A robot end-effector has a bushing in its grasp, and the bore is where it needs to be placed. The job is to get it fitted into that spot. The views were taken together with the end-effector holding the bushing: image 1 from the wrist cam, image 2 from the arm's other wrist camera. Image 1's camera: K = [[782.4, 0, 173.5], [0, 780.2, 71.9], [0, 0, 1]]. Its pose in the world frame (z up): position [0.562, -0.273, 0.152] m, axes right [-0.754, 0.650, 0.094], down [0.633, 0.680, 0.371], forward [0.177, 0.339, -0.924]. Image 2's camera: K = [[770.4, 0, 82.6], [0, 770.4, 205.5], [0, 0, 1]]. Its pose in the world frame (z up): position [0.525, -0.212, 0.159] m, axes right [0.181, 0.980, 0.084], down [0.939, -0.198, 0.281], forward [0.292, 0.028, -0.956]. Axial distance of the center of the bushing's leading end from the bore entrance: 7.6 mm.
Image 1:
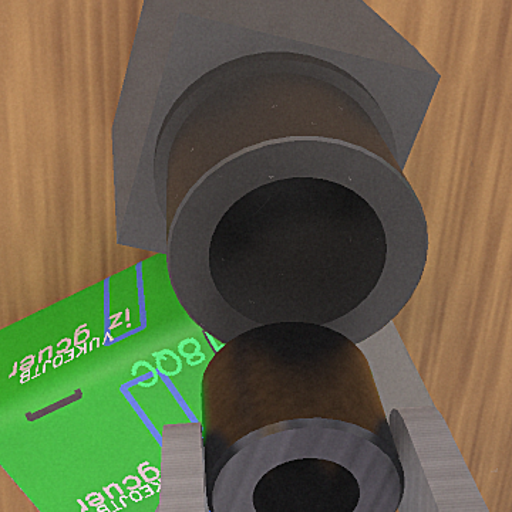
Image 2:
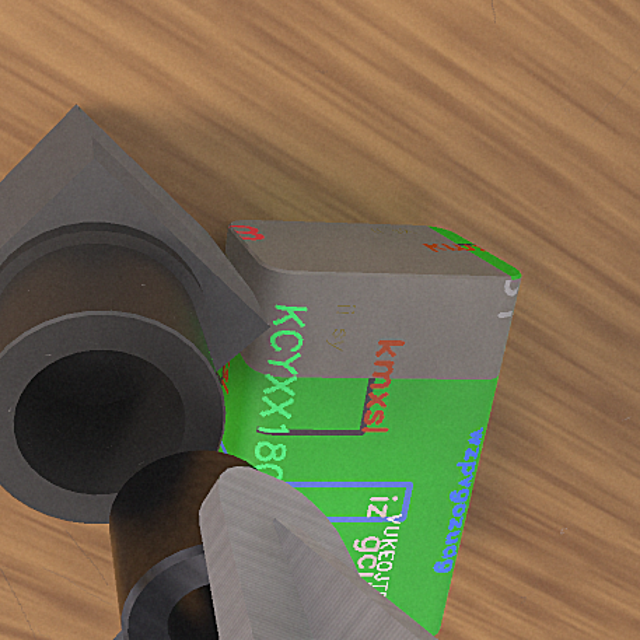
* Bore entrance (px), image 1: (297, 256)
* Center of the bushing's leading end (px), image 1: (286, 389)
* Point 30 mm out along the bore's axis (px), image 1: (348, 443)
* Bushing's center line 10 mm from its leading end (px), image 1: (298, 457)
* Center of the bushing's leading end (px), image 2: (192, 519)
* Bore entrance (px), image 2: (99, 425)
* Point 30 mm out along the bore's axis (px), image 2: (112, 617)
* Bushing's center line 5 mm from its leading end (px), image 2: (200, 550)
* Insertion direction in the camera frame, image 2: [-0.02, -0.34, 0.94]
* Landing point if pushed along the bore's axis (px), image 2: (184, 478)
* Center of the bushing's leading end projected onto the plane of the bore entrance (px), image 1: (278, 348)

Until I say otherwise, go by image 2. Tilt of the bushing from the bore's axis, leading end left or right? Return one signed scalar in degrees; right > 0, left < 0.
-2

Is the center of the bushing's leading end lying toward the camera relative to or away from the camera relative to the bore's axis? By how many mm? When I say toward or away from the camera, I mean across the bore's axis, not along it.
Away, 10.4 mm

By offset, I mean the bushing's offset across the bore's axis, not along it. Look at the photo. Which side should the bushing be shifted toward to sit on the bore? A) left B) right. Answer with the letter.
A

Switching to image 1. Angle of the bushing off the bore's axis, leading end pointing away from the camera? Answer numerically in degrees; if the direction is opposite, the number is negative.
-3

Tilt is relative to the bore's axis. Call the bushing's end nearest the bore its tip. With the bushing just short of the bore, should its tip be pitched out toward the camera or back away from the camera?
Back away from the camera
